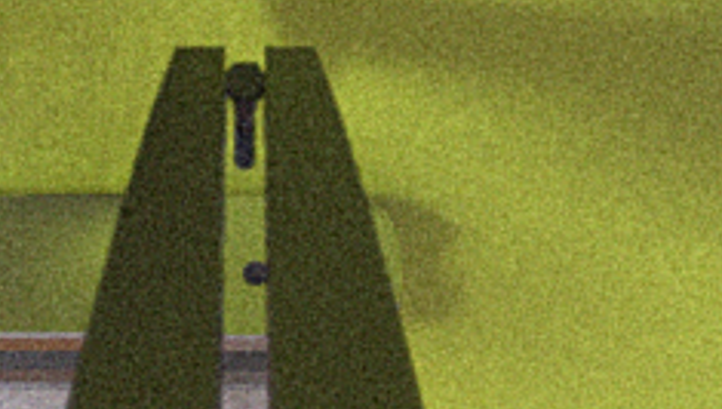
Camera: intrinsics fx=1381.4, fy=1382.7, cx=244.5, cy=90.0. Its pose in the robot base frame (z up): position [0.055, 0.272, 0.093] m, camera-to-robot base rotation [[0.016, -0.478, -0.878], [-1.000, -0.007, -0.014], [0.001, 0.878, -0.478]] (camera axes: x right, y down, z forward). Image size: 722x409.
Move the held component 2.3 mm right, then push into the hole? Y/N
No. Swing the held component's back end 6 deg away from the camera, pivoting on its leading end. Then make that move, and slide it straight in.
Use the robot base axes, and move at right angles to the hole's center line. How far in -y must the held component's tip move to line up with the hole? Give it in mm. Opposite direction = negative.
2.3
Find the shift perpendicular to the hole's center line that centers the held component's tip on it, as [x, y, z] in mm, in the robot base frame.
[0.0, -2.3, 0.0]
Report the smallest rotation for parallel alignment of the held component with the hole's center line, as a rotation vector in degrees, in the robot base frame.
[0, 6, -1]
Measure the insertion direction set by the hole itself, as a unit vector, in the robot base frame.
[-1.00, 0.00, 0.00]
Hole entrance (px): (255, 273)
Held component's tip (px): (245, 160)
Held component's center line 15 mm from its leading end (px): (245, 118)
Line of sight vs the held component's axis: 19 deg
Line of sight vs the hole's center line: 21 deg
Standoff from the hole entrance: 40.5 mm
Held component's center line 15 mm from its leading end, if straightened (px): (246, 106)
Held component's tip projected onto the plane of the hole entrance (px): (240, 273)
